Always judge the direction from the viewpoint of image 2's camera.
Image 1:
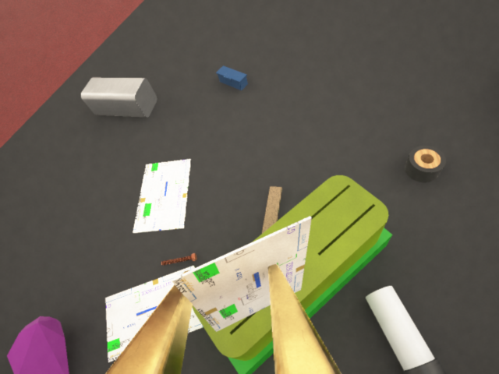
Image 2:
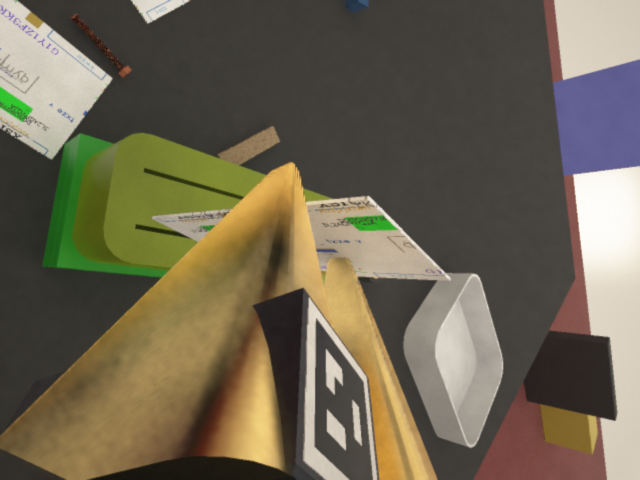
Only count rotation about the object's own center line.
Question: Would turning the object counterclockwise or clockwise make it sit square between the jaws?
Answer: clockwise
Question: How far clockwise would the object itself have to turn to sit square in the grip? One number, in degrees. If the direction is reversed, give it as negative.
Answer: 22
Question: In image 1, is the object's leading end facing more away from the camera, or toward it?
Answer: away
